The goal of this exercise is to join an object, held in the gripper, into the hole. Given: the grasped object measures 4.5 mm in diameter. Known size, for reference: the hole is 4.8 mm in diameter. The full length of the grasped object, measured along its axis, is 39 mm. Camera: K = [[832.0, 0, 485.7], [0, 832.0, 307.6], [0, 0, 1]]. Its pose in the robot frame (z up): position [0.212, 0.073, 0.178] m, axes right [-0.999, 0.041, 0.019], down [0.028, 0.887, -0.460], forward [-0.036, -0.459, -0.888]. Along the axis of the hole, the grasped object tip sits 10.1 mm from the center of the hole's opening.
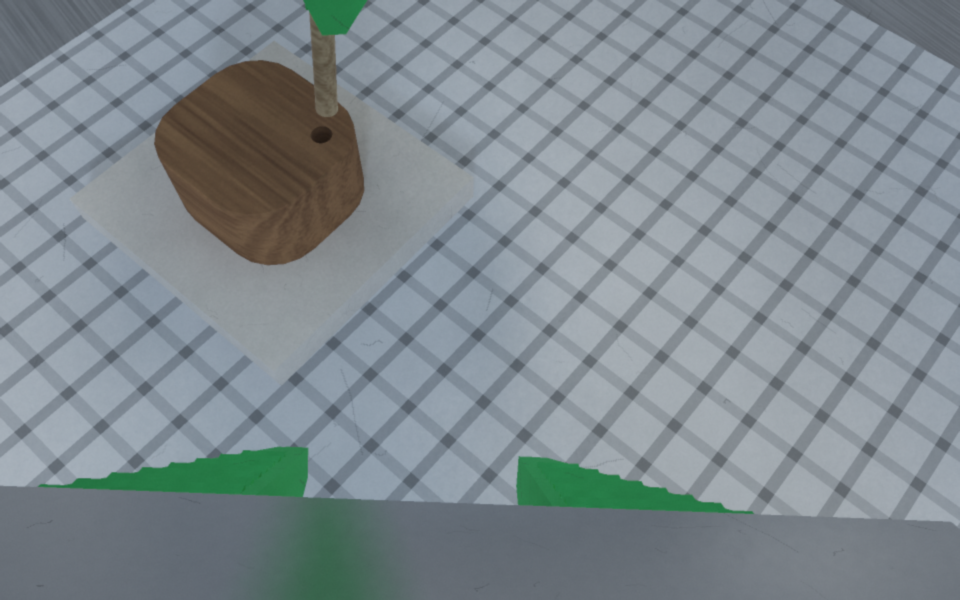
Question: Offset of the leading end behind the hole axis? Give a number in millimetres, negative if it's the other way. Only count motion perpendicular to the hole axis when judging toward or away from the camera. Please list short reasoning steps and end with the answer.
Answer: Leading end at [326, 110], hole at [321, 134]
Gap along the axis ≈ 10.1 mm
Pushed straight in, it lands at [333, 141]
Its miss has a component of 9.1 px toward the viewer
Scale that way ≈ 3.6 px/mm
Offset = 9.1 / 3.6 = 2.5 mm
So: -2.5

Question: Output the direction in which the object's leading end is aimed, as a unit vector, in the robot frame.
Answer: [0.11, 0.08, -0.99]

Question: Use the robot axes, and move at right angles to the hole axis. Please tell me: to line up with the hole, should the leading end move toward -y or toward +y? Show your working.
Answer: Move to the right ≈ -2.3 mm, along [-0.97, -0.22, 0.00]
Move away from the viewer ≈ 2.5 mm, along [0.22, -0.97, 0.00]
y: -2.3 × -0.22 + 2.5 × -0.97 = -1.9 mm
So: -y

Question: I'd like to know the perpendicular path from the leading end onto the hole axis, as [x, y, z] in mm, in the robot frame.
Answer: [2.8, -2.0, 0.0]

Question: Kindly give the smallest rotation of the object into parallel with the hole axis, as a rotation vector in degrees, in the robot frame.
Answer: [-5, 6, 0]

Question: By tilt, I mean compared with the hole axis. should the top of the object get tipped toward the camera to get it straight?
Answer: yes

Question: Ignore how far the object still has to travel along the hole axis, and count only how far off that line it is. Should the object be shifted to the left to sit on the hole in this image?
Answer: Yes

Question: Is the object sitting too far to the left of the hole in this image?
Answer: No

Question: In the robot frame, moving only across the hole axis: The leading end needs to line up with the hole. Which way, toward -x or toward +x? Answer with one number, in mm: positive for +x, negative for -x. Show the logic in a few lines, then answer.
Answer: Move to the right ≈ -2.3 mm, along [-0.97, -0.22, 0.00]
Move away from the viewer ≈ 2.5 mm, along [0.22, -0.97, 0.00]
x: -2.3 × -0.97 + 2.5 × 0.22 = 2.8 mm
So: 2.8

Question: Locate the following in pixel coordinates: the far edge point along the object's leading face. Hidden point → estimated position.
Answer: [325, 104]

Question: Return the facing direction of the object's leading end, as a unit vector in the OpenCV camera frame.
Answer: [-0.12, 0.53, 0.84]
